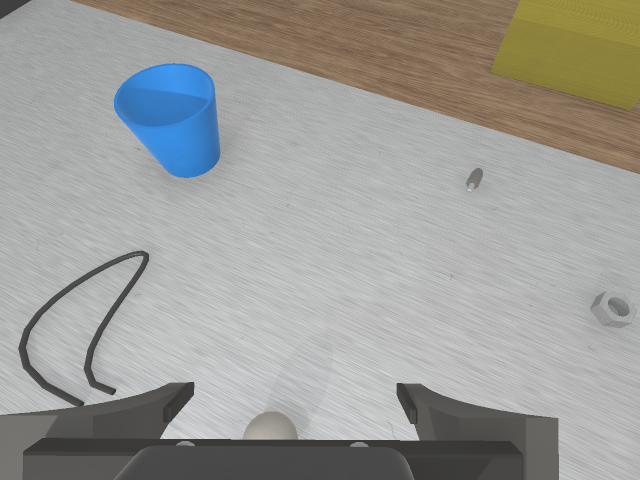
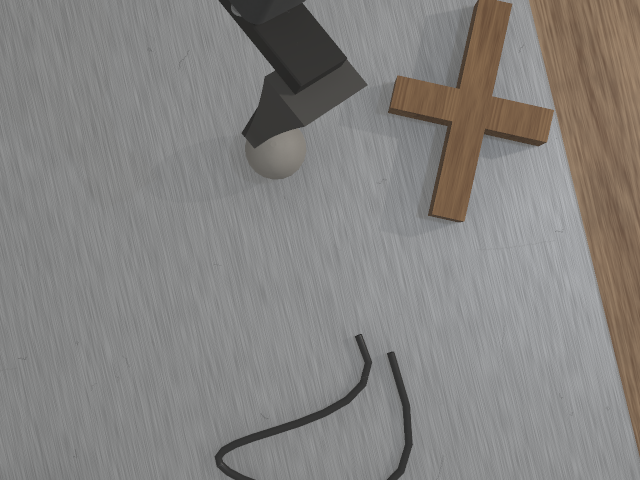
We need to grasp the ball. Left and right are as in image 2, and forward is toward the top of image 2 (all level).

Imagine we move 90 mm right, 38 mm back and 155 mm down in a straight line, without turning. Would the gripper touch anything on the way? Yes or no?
No
